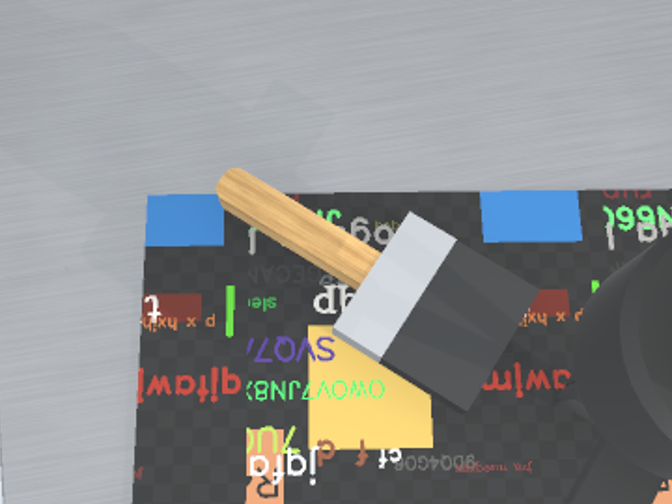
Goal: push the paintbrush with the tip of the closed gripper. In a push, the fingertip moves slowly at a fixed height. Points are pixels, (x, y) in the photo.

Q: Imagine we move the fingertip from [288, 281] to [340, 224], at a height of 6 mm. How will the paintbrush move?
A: It slides, and turns clockwise by about 25° (seen from above).
